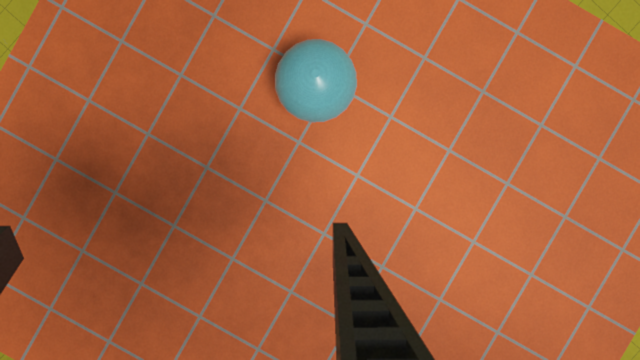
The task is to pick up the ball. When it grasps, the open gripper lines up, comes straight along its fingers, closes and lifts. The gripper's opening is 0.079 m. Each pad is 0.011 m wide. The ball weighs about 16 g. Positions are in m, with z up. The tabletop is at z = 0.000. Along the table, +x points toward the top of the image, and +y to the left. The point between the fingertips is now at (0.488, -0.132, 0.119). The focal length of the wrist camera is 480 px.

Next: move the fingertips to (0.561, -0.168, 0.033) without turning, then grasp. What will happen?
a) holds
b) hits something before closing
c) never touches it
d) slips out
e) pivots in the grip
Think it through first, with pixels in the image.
Open fingertips: (225, 38) and (410, 37)
Their height above the table: 0.033 m
Way in: clear.
The fingers overlap it by 0.006 m from their tips.
They meet a corner or a slope.
That's too steep for friction to hold.
Answer: d

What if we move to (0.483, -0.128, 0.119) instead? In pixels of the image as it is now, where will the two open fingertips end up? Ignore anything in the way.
(3, 261) and (318, 258)

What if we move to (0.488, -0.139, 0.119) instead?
(46, 242) and (361, 239)

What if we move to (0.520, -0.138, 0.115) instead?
(50, 116) and (356, 113)

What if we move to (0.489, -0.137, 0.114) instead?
(47, 235) and (350, 232)
